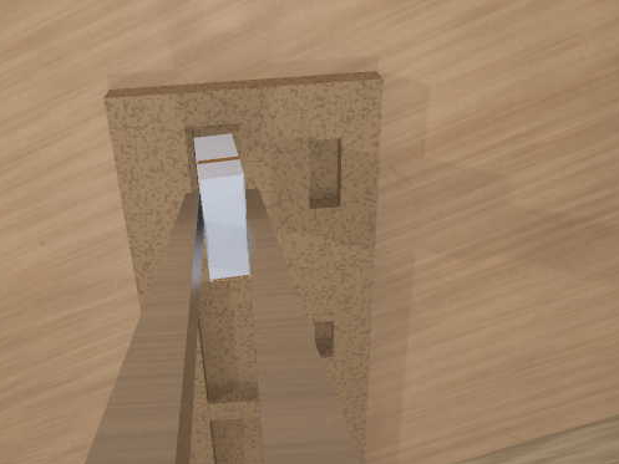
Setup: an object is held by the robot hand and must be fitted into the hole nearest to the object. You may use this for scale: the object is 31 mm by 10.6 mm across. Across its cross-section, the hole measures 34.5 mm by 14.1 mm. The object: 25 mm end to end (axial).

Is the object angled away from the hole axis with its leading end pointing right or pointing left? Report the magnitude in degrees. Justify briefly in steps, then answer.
Leading end at (216,182)
20 mm back along its center line: (224,221)
If it were straight, that would be at (215,220)
The difference has a component of 8.8 px right
At about 3.88 px/mm, that's 8.8 / 3.88 = 2.3 mm
Its back end leans asin(2.3 / 20) = 7° that way, so its leading end points left
Answer: left, 7°
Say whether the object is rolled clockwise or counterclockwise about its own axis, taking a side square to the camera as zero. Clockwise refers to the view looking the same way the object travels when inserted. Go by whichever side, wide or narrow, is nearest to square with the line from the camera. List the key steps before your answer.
Across its leading end, its midline runs from (200,184) to (233,180)
Square to the camera, that would run from (200,186) to (233,179)
So it's rolled about 6° clockwise
Answer: clockwise
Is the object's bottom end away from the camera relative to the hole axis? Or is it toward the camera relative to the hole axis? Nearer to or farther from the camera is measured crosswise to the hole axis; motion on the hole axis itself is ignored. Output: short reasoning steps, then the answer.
Leading end at (216,182), hole at (219,181)
Gap along the axis ≈ 9.9 mm
Pushed straight in, it lands at (217,167)
Its miss has a component of 14.1 px toward the camera
Scale that way ≈ 2.85 px/mm
Offset = 14.1 / 2.85 = 4.9 mm
Answer: toward
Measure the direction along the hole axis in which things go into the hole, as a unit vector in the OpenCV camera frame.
[-0.01, -0.40, 0.92]
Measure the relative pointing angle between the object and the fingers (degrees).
7°
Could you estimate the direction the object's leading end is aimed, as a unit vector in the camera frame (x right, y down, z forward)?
[-0.12, -0.41, 0.90]
